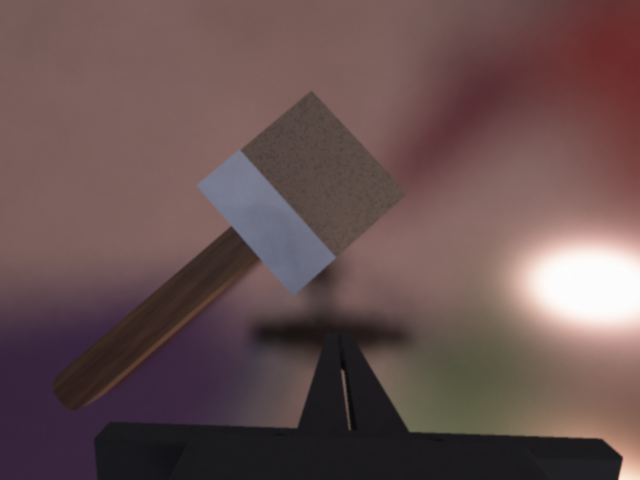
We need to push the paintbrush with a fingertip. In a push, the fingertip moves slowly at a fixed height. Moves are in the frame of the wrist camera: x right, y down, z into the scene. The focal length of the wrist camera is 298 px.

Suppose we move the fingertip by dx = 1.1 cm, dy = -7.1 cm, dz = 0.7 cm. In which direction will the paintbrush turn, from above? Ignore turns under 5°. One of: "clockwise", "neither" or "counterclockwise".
counterclockwise

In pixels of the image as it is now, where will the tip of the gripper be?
(359, 184)

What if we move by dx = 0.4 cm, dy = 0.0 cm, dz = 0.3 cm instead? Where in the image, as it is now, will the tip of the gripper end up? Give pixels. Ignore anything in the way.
(346, 334)
